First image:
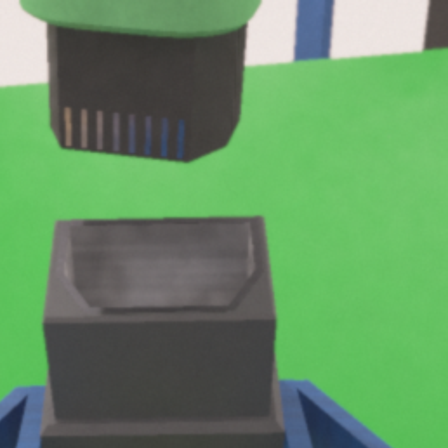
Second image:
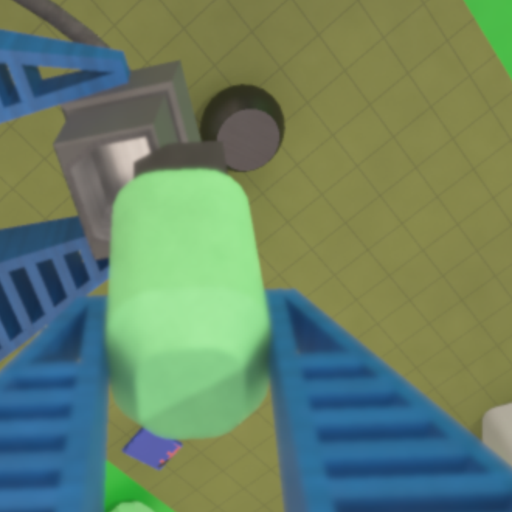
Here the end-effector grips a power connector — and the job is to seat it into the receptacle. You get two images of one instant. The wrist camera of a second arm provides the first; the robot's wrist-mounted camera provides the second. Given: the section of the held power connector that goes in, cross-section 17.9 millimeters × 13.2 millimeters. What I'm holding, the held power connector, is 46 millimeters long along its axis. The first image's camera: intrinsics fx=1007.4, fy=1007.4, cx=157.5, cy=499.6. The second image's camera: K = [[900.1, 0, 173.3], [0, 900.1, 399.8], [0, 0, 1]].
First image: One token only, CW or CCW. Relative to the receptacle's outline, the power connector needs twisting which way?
CCW
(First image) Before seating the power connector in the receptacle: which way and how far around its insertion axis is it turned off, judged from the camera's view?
clockwise 12.8°
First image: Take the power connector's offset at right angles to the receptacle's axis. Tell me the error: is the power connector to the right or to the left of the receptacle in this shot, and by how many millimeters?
To the left, 1 millimeter
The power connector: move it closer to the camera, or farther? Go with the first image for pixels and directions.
Closer
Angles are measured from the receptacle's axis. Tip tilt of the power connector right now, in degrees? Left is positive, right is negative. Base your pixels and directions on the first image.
+3.2°
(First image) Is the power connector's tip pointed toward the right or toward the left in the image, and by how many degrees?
Toward the left, 3.2°
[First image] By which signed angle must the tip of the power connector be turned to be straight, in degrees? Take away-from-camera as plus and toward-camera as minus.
+9.0°
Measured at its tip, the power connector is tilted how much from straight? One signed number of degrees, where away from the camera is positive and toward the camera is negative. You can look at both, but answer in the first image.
-9.0°
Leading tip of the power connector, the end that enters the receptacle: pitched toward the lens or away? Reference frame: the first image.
Toward the lens
